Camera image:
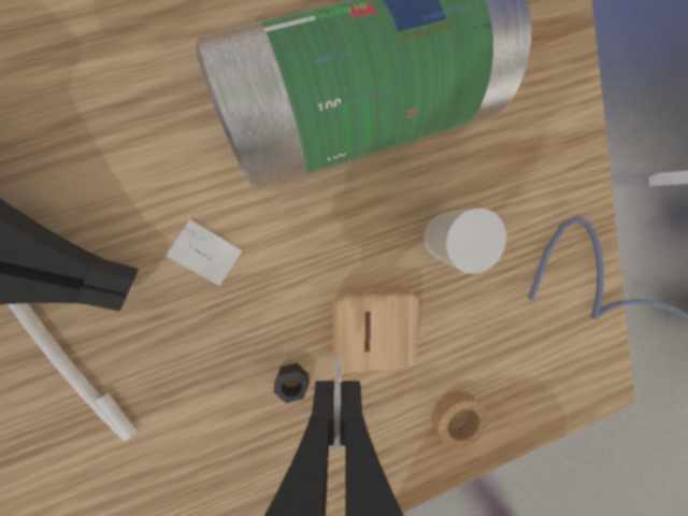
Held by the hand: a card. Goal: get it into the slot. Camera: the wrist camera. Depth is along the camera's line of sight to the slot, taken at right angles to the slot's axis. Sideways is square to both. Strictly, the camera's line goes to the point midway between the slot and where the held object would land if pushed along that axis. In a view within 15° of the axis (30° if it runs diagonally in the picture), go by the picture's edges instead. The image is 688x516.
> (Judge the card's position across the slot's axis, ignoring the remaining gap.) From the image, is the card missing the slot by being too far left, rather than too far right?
Yes
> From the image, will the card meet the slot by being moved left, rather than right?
No
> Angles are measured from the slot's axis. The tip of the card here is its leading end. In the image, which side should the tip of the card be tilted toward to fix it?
Left
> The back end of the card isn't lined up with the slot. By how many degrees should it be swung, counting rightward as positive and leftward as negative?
+10°
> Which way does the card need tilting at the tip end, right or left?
Left
